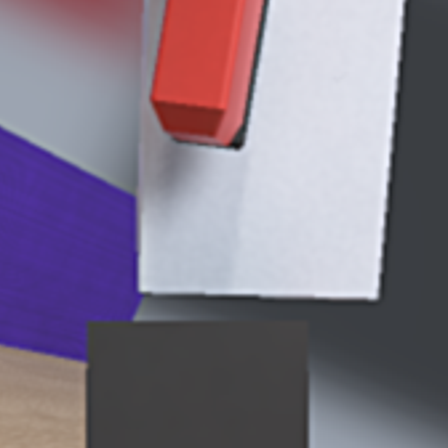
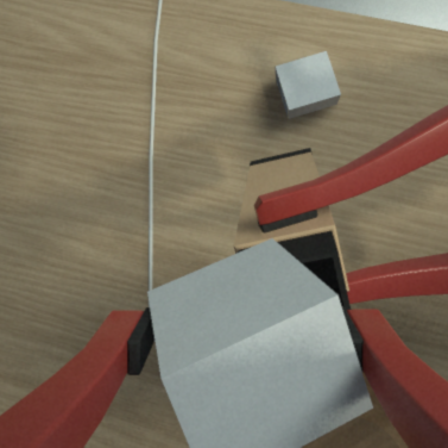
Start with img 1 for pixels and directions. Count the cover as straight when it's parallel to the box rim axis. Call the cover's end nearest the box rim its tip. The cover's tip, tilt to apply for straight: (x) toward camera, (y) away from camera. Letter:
x

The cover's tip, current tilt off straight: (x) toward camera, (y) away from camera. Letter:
y

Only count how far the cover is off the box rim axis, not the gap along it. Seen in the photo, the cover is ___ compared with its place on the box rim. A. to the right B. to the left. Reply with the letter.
A

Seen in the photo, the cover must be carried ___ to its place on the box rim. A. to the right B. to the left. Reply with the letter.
B

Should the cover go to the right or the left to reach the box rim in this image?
The left

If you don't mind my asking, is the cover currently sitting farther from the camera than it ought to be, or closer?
farther

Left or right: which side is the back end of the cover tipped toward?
Right
